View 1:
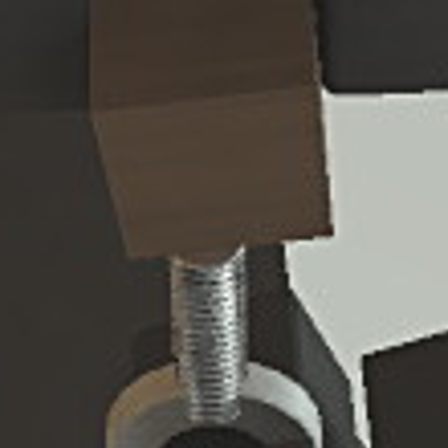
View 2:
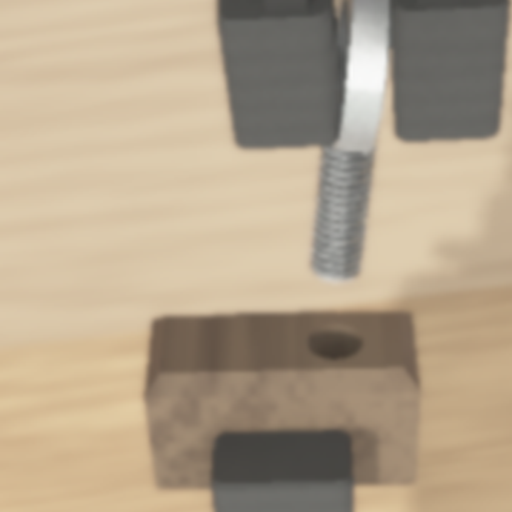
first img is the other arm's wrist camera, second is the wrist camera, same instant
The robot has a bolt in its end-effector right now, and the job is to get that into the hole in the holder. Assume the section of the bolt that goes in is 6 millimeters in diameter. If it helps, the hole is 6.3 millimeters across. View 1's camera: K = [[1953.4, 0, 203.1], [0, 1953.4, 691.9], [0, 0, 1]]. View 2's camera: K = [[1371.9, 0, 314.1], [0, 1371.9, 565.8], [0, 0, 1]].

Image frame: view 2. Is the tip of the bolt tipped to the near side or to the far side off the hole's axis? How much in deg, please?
Near side, 6 degrees

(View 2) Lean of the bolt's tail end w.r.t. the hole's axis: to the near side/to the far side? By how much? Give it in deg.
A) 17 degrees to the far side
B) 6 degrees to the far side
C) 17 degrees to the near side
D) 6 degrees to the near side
B

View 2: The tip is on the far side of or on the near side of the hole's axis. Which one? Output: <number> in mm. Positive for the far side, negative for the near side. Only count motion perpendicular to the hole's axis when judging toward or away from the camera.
3.0

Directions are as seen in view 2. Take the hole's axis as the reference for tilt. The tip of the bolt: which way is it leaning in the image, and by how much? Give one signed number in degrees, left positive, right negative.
6°

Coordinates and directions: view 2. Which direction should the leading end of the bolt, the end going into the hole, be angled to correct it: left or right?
right
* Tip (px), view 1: (206, 240)
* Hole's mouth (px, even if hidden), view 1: (234, 165)
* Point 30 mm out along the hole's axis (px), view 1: (276, 410)
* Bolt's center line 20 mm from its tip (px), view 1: (212, 420)
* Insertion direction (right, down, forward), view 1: [-0.13, -0.46, -0.88]
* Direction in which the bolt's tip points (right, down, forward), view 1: [-0.03, -0.56, -0.83]
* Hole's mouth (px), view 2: (335, 341)
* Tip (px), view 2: (334, 269)
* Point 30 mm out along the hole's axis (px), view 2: (333, 91)
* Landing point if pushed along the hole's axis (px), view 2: (335, 325)
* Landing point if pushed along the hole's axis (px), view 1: (192, 171)
